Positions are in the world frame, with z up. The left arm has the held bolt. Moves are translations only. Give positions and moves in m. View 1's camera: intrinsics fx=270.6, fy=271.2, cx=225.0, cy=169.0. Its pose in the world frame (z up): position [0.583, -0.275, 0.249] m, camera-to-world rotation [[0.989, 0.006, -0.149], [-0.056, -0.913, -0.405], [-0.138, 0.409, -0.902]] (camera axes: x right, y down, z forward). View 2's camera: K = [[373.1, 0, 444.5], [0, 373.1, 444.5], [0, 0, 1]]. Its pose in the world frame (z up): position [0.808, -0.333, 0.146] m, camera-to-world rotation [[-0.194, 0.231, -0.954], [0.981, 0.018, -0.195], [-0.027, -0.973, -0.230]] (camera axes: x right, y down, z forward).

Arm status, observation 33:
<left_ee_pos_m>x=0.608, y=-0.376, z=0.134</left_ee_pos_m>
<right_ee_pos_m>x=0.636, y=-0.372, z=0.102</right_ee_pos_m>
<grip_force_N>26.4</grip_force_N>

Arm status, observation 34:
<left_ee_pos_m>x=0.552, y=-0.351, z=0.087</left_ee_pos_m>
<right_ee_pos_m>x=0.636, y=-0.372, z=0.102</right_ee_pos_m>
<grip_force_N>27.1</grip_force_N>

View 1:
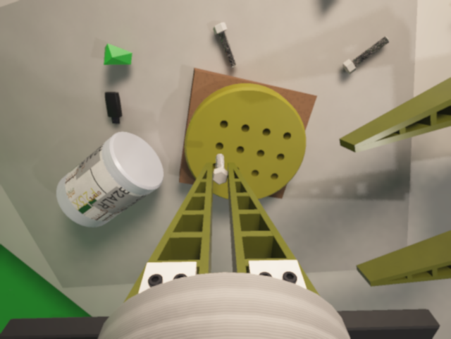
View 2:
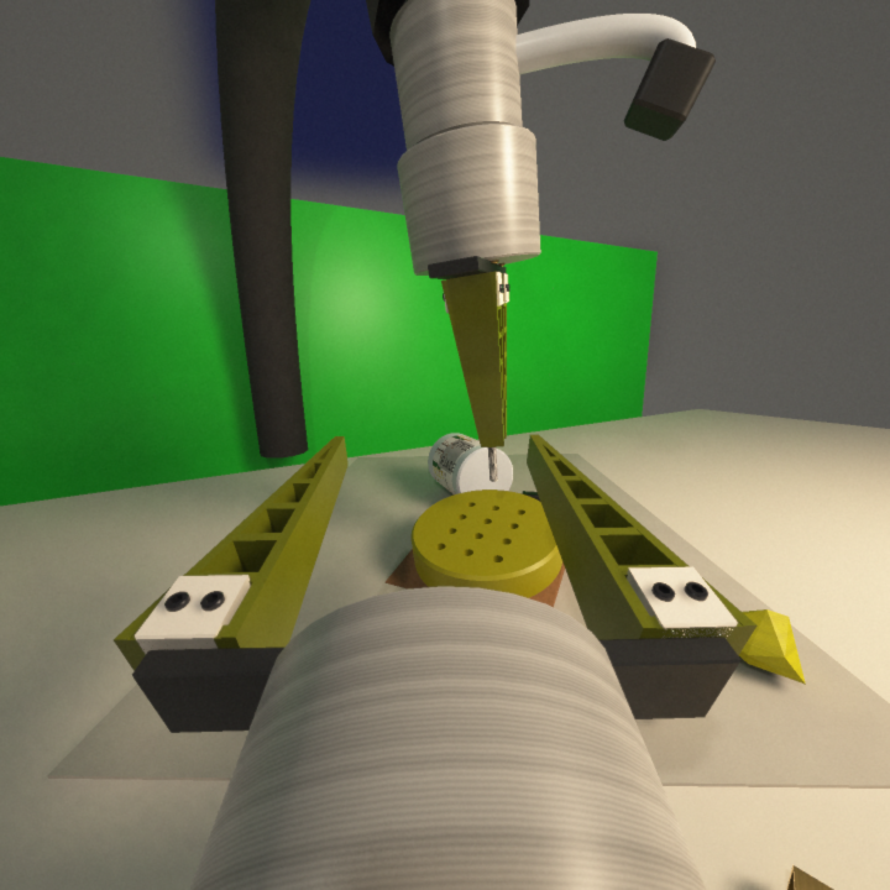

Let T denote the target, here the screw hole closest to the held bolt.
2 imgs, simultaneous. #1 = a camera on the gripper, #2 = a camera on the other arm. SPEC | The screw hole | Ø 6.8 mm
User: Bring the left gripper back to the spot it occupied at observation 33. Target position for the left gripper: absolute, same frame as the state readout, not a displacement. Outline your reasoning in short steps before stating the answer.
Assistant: Now at x=0.552, y=-0.351, z=0.087
Move by x=0.056, y=-0.025, z=0.047
x: 0.552 + 0.056 = 0.608
y: -0.351 - 0.025 = -0.376
z: 0.087 + 0.047 = 0.134
Answer: x=0.608, y=-0.376, z=0.134
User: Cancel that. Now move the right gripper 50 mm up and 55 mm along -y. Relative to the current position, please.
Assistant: x=0.000, y=-0.055, z=0.050
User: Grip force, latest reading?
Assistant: 27.1 N
